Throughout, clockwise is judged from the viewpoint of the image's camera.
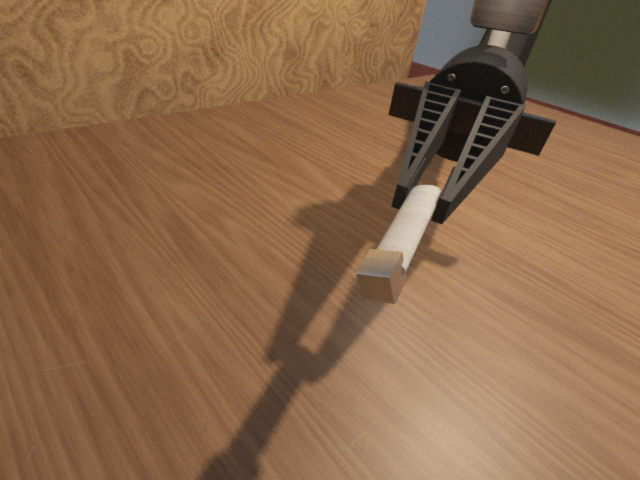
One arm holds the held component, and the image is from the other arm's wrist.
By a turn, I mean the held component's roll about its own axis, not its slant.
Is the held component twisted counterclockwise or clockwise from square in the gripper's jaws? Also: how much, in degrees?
21° counterclockwise
